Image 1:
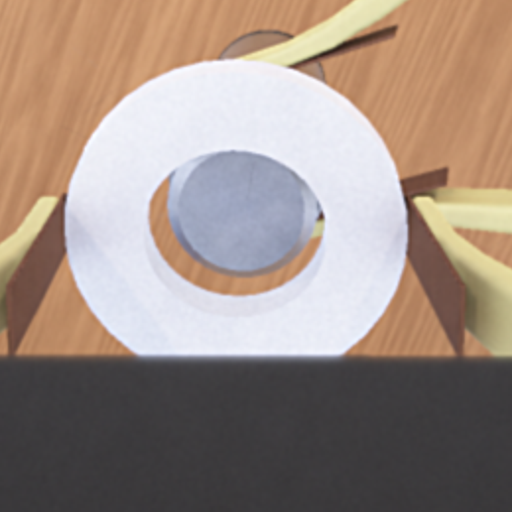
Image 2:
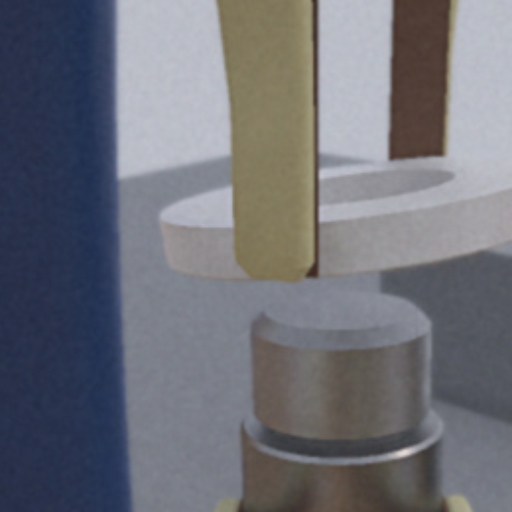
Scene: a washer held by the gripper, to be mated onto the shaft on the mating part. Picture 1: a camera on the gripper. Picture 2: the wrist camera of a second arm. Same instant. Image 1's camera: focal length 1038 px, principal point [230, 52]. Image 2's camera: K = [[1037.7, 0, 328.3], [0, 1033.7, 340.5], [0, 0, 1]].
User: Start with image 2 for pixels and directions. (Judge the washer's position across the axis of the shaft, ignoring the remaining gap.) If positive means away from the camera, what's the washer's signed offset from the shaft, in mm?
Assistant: -1.0 mm
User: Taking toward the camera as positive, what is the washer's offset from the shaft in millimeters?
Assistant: 1.0 mm
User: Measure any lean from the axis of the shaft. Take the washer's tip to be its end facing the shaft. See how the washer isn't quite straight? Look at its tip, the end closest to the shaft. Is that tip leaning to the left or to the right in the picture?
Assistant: Right
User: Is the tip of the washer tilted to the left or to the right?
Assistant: The tip is tilted to the right.
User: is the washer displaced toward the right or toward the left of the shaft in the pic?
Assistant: toward the right
